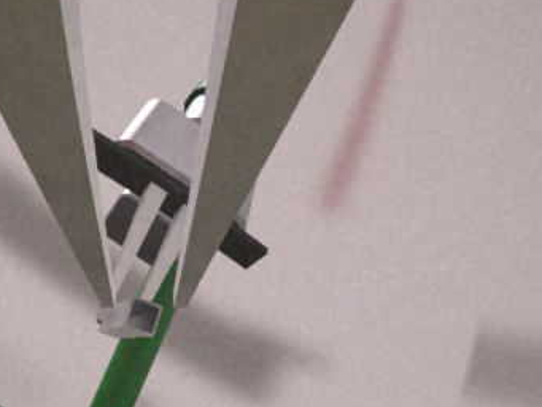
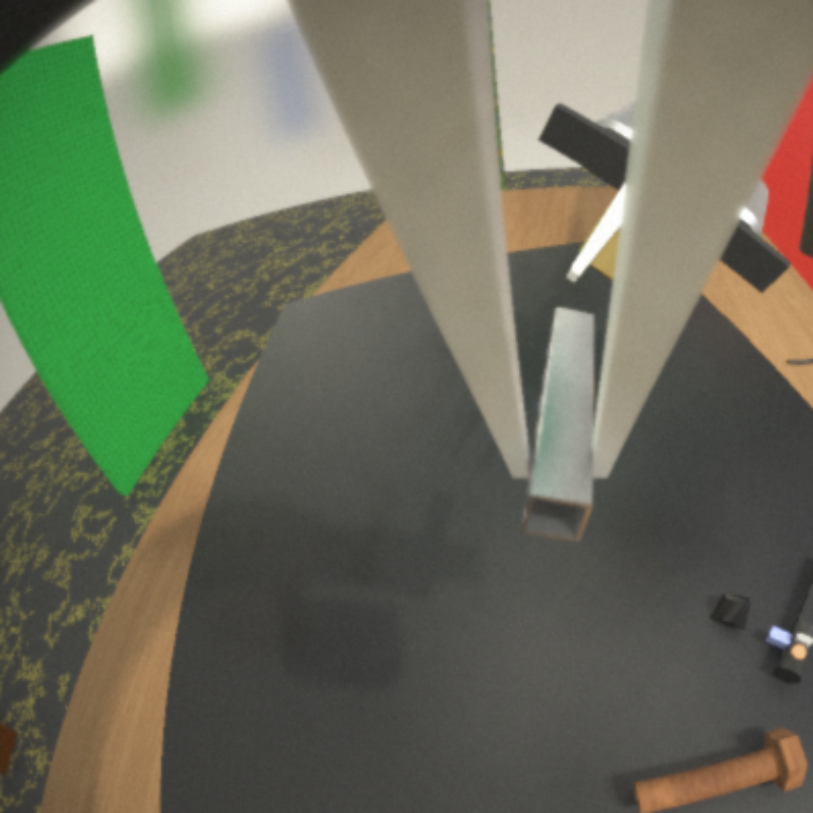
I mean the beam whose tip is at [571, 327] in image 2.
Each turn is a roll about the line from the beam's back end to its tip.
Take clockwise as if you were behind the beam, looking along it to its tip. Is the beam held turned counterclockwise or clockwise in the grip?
Clockwise

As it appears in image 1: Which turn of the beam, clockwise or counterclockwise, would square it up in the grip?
Clockwise

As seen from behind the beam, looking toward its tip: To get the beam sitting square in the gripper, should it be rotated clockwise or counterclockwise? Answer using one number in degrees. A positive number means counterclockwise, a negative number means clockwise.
11
